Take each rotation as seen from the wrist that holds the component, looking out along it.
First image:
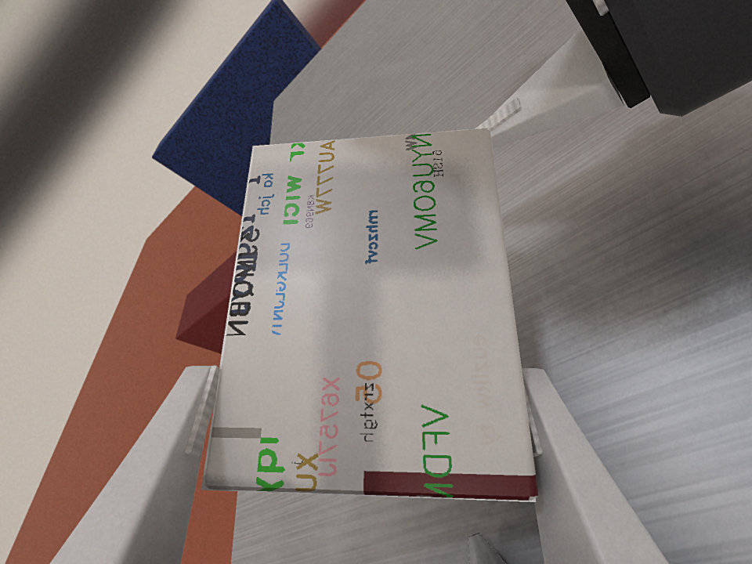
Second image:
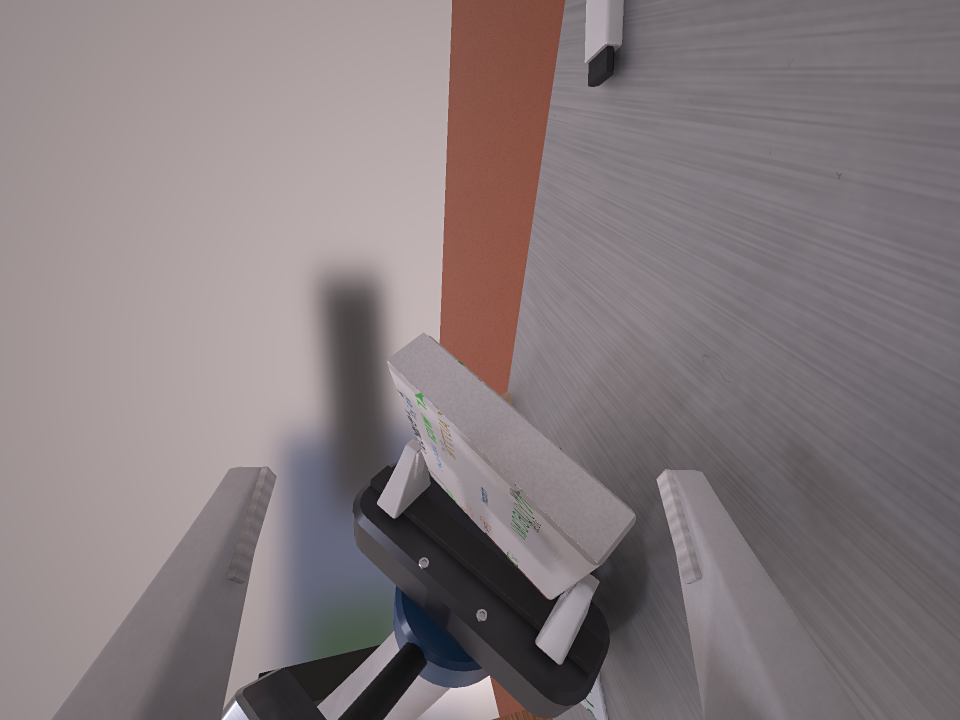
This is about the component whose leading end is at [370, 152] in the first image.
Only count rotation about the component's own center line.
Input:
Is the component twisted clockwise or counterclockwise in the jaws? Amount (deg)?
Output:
Counterclockwise, 8°
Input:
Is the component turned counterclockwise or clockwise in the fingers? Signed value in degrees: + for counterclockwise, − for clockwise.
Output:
+8
